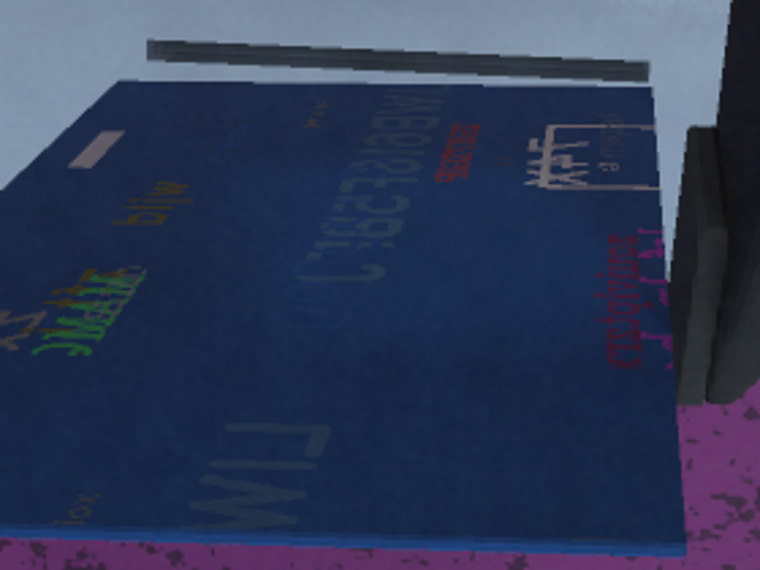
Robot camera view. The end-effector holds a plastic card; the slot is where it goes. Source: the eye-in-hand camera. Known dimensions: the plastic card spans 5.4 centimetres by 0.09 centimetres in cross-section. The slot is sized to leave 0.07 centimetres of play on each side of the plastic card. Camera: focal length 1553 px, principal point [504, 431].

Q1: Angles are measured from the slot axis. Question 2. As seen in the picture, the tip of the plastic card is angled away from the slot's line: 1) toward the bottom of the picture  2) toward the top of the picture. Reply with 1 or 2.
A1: 2
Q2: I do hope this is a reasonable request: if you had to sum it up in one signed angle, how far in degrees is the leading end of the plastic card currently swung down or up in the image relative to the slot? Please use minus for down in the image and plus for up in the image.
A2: +5°
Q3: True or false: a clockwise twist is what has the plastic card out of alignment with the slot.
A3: False
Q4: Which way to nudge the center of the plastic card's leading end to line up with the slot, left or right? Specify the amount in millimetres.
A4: 0 mm
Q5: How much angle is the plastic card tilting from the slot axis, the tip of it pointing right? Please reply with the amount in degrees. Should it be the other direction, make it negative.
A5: 2
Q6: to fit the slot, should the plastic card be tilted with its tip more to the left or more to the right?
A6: left
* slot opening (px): [397, 61]
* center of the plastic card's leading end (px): [383, 87]
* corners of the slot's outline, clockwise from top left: [146, 39], [649, 61], [647, 82], [148, 60]
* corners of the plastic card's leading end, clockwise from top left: [131, 80], [638, 86], [638, 95], [133, 88]
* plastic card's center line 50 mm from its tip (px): [290, 274]
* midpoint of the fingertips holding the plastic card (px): [271, 354]
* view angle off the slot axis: 11°
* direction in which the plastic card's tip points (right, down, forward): [0.06, -0.47, 0.88]
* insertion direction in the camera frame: [0.03, -0.38, 0.92]
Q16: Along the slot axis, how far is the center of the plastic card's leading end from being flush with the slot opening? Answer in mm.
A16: Hard to tell when looking along the axis: about 12 to 31 mm. A look from the side would help.
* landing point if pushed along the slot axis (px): [397, 62]
